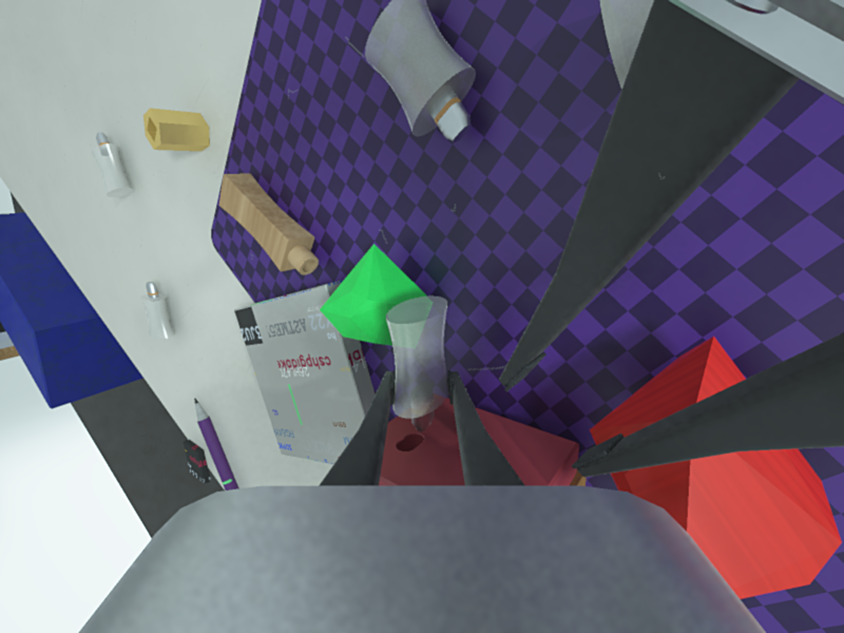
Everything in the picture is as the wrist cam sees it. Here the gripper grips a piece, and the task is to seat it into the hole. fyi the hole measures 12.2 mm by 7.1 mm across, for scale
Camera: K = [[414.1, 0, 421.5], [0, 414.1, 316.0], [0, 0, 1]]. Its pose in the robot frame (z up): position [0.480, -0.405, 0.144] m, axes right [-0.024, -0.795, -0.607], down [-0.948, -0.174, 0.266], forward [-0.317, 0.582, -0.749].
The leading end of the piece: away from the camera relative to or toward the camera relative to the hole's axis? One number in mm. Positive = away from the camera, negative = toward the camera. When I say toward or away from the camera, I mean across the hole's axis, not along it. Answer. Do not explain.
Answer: 6.1
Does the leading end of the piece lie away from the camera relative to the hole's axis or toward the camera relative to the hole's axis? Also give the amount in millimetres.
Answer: 6.1 mm away
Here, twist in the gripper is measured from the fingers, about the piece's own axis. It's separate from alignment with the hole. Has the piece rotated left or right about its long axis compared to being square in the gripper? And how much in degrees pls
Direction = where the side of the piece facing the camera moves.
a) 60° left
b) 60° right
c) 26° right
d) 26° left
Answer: d
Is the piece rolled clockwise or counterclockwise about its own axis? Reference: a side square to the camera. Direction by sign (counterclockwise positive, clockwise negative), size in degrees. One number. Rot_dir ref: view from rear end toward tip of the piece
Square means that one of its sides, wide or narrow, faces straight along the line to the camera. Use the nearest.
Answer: -28
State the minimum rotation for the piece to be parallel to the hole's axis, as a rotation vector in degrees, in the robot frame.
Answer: [0, 2, 0]
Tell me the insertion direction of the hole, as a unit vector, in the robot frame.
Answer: [-1.00, 0.00, 0.00]
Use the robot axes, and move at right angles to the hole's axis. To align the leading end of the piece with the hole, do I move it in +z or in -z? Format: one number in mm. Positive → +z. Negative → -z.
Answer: 8.0
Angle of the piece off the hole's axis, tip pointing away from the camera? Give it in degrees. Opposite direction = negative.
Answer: 1
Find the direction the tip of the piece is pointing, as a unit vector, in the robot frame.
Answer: [-1.00, 0.00, -0.03]
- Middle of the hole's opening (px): (410, 441)
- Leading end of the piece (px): (423, 425)
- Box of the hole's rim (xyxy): [396, 432, 424, 451]
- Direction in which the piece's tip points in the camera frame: [0.04, 0.94, 0.34]
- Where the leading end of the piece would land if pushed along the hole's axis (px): (423, 431)
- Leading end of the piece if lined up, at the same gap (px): (410, 434)
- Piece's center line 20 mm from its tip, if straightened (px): (422, 378)
